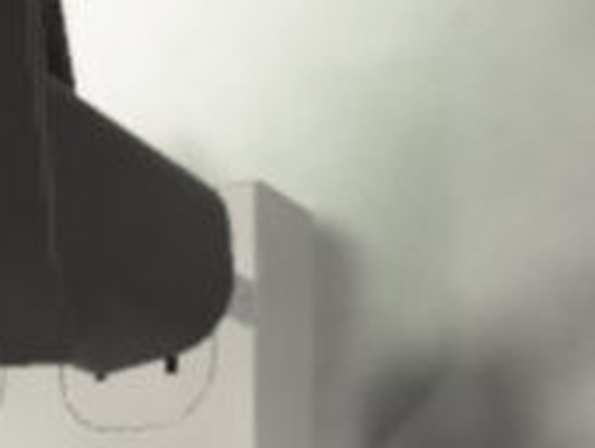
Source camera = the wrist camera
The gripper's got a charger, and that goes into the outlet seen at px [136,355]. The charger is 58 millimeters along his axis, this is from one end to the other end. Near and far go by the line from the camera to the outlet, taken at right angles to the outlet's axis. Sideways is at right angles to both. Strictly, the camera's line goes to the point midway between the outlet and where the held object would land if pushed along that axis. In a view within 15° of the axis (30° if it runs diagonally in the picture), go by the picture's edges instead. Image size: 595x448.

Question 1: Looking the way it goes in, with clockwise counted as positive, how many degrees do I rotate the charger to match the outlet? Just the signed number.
+7.5
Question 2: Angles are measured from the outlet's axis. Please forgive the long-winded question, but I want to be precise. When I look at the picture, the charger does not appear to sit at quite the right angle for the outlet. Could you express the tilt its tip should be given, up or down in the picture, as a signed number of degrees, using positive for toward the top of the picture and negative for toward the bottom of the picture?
+3.0°
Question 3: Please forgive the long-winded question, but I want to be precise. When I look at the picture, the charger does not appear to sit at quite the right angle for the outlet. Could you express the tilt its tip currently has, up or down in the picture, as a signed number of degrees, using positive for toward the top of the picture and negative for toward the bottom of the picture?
-3.0°
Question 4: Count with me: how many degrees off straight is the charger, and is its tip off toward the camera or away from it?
4.0 degrees, toward the camera.
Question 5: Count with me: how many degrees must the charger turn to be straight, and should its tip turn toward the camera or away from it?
4.0 degrees, away from the camera.
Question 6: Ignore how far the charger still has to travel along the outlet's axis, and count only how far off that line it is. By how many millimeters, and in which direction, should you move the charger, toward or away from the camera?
21 mm away from the camera
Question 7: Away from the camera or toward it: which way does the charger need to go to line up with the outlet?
away
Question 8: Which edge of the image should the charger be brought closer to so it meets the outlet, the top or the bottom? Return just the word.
bottom
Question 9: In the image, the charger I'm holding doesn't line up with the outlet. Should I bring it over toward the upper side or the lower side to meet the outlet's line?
lower
